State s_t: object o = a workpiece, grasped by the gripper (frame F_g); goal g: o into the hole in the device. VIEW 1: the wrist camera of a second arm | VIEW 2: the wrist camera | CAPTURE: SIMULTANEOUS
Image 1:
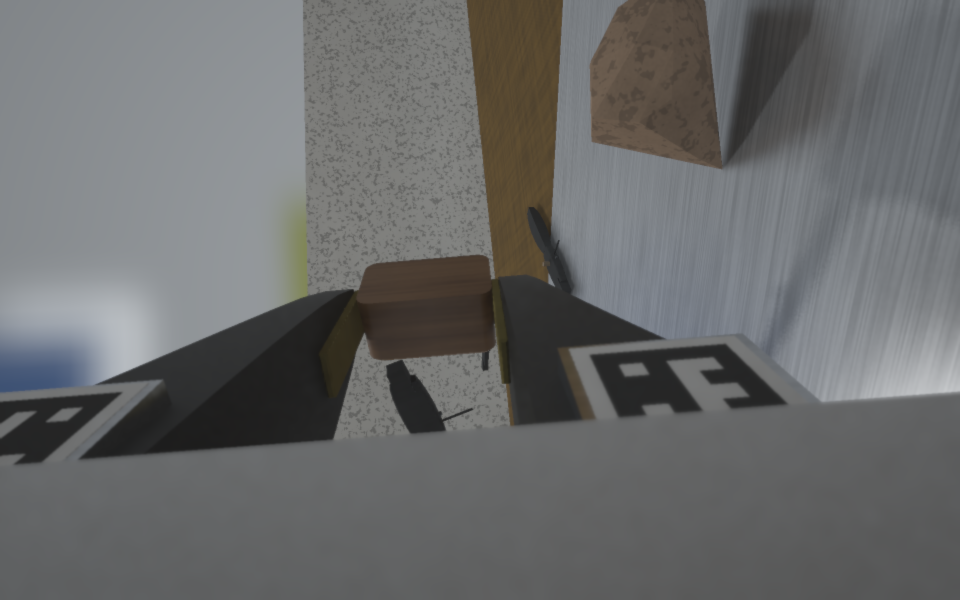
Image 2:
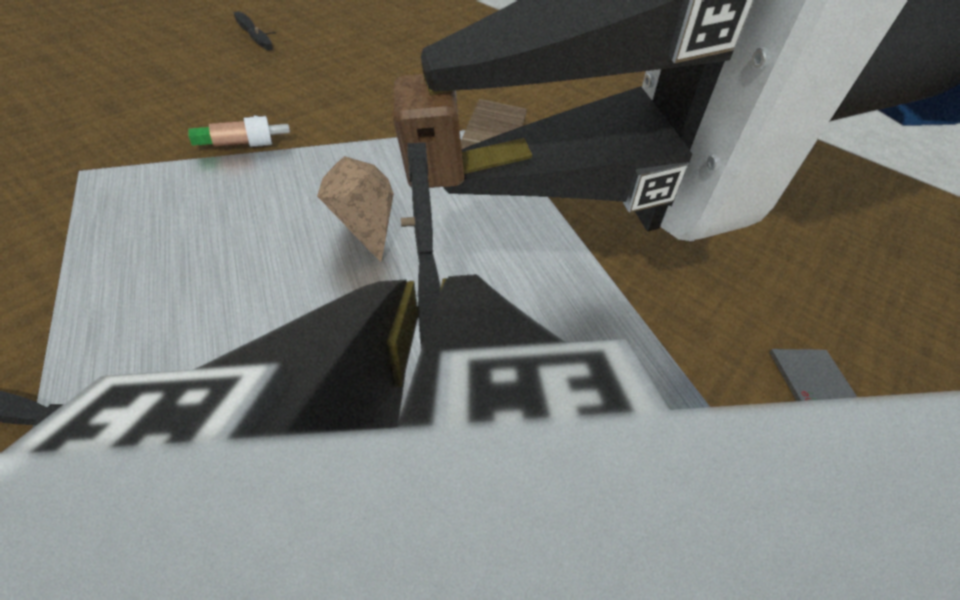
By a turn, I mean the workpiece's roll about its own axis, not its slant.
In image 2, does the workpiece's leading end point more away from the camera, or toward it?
Away
